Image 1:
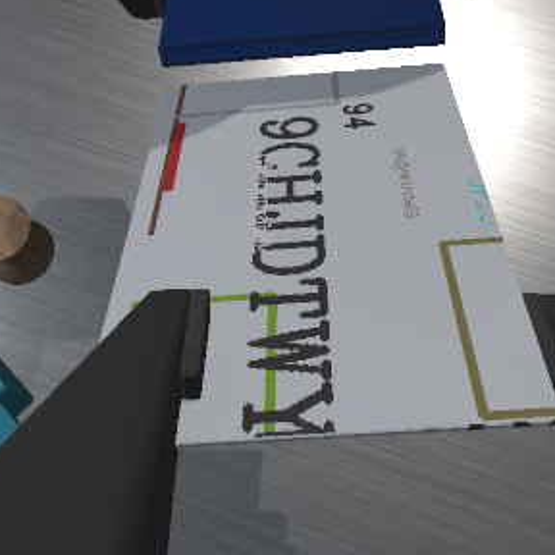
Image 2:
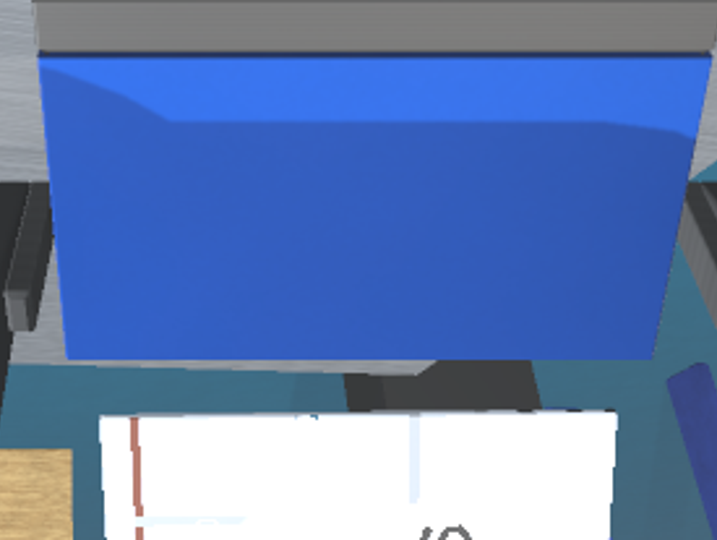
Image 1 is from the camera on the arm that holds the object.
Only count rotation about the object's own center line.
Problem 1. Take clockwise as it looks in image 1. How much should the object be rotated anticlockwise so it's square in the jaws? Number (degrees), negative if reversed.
-6
